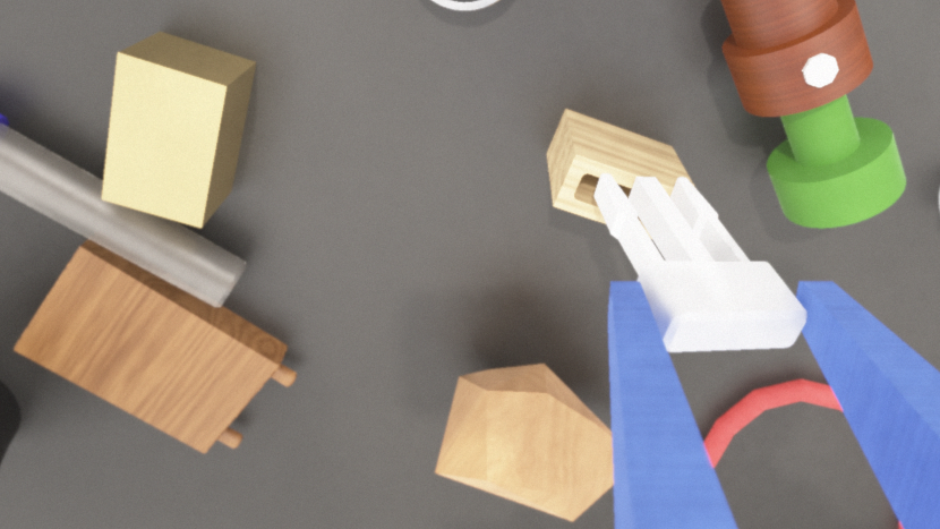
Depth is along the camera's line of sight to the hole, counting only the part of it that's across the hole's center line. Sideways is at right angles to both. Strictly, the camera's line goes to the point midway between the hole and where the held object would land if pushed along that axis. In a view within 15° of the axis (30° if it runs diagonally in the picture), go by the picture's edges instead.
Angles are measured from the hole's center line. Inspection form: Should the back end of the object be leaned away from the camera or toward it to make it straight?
The back end should be leaned 16° toward the camera.

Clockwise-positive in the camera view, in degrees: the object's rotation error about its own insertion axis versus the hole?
-9°

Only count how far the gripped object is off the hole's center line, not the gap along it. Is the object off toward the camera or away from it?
toward

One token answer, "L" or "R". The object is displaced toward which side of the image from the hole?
R

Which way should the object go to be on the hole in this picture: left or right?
left

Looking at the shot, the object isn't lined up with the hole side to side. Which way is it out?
Right

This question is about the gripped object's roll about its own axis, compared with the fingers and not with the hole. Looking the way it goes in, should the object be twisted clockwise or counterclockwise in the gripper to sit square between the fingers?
It should be twisted counterclockwise in the gripper.

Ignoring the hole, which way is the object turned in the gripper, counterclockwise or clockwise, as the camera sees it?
It's turned clockwise in the gripper.

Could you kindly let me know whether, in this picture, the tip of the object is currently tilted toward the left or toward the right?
The tip is tilted toward the left.

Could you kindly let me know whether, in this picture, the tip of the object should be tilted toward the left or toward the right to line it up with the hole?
The tip should be tilted toward the right.

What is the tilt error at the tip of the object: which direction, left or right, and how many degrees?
Left, 8°
